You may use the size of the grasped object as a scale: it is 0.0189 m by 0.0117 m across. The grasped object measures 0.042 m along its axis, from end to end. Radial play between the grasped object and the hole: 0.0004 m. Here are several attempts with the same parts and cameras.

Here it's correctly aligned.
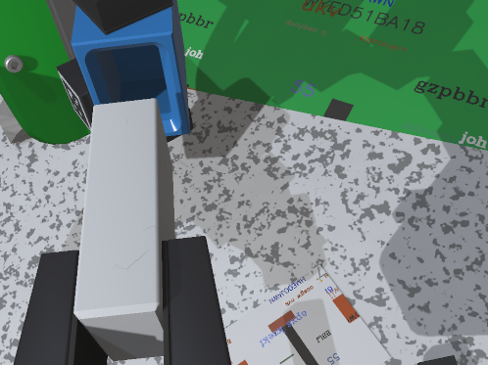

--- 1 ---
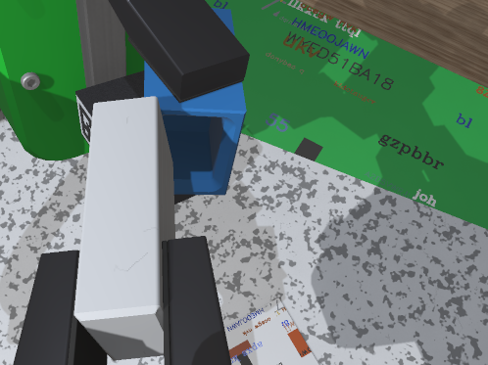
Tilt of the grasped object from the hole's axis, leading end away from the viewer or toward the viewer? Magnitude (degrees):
0.4° away

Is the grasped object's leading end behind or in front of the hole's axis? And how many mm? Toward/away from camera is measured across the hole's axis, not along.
7.3 mm in front

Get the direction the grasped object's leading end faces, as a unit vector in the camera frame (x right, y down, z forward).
[-0.08, -0.84, 0.54]

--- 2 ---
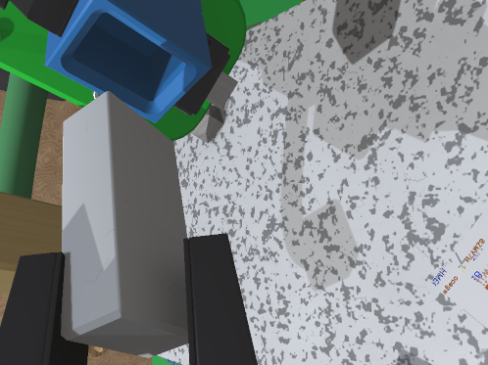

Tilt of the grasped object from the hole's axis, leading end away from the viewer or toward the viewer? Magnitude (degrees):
1.3° toward

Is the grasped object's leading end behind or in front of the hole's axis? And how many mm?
5.0 mm behind

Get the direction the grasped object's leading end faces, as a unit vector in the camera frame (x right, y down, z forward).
[-0.16, -0.85, 0.50]

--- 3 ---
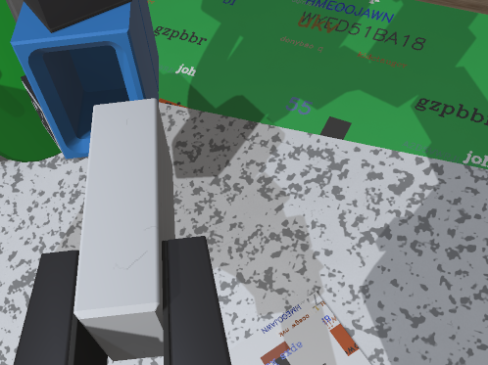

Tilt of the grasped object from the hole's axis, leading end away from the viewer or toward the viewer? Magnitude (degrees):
2.3° toward

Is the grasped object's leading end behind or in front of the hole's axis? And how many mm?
6.1 mm behind

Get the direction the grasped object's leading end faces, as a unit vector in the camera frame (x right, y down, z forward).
[-0.08, -0.83, 0.55]

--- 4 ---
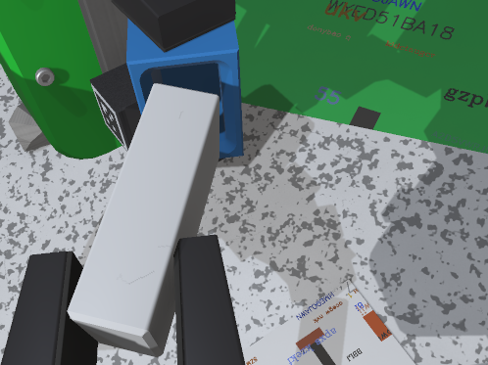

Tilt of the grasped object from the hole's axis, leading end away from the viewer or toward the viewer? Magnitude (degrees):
10.1° toward

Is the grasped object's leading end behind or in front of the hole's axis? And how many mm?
1.8 mm in front

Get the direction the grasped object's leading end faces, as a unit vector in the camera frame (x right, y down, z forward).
[0.23, -0.89, 0.39]

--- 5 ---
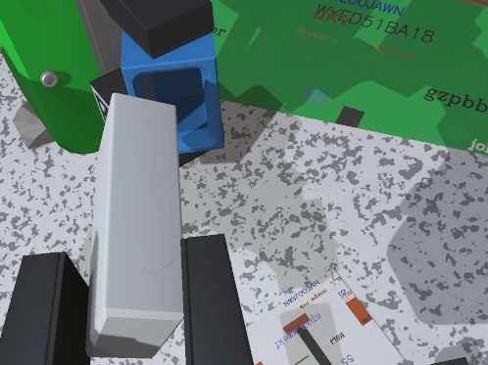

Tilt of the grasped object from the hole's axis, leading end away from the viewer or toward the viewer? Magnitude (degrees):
2.3° toward

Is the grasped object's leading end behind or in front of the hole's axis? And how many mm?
6.9 mm in front

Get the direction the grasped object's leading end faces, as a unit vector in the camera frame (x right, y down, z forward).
[-0.08, -0.85, 0.52]

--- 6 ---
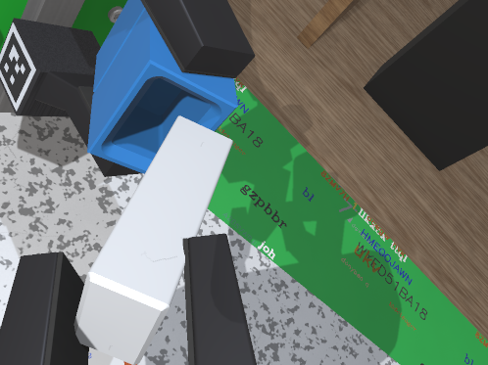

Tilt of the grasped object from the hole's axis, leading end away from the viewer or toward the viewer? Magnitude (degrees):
11.4° away

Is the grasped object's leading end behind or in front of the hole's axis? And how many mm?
5.0 mm behind

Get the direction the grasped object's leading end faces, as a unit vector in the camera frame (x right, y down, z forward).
[0.23, -0.68, 0.70]

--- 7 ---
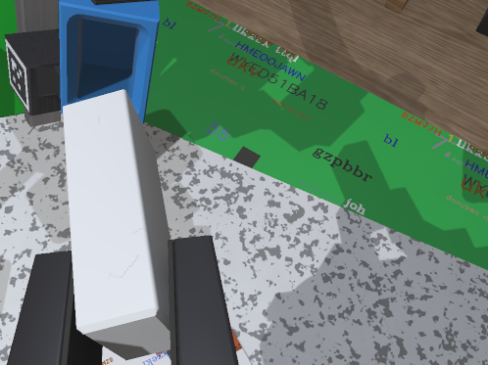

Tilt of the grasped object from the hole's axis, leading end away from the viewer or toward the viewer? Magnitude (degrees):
7.9° toward

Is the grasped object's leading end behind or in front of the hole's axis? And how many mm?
0.6 mm in front

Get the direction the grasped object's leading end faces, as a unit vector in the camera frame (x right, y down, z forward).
[-0.20, -0.86, 0.47]
